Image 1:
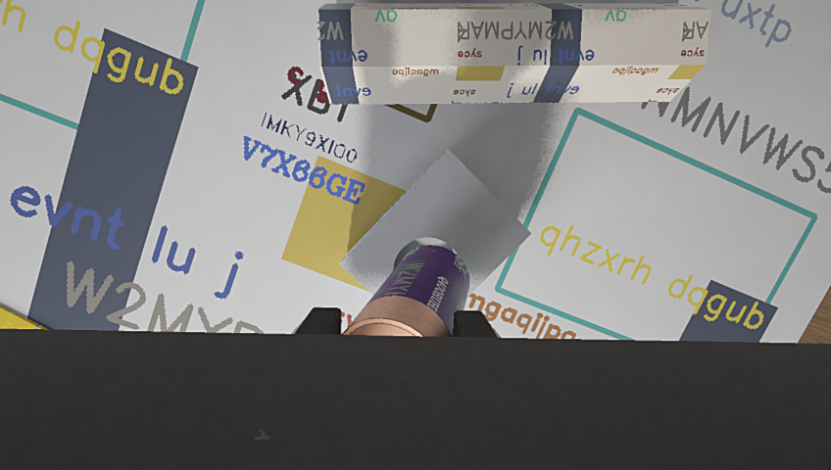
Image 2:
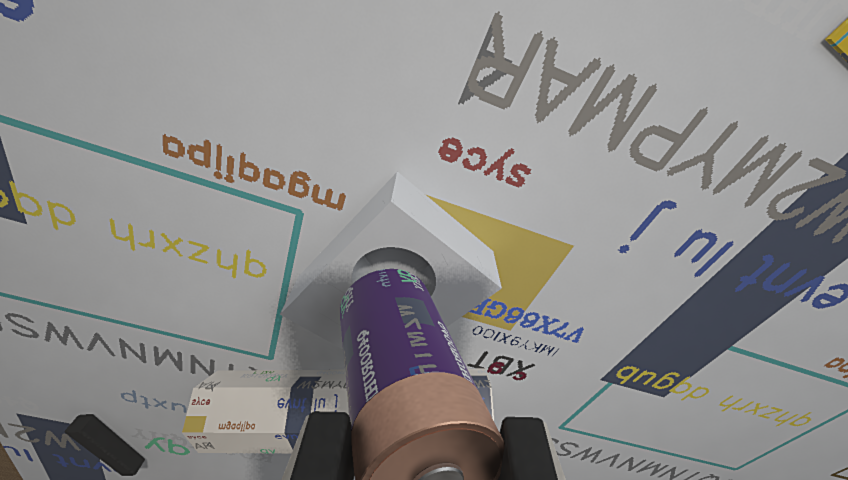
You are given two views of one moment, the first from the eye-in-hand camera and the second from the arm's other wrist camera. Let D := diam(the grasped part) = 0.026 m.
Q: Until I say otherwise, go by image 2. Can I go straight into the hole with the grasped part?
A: Not yet. Tilt the grasped part's back end 15° to the left and 12° away from the viewer, pivoting on its leading end. Move the grasped part 1.3 mm to the right. Then slide it straight in.
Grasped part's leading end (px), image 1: (433, 279)
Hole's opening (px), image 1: (427, 271)
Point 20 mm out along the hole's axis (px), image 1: (431, 286)
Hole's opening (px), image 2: (394, 281)
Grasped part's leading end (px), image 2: (385, 307)
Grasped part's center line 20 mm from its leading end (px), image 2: (399, 355)
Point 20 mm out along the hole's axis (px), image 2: (387, 330)
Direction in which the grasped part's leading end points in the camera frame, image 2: [-0.26, -0.41, 0.88]
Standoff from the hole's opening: 11.5 mm
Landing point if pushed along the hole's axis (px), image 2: (389, 281)
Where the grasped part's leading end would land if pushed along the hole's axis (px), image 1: (430, 271)
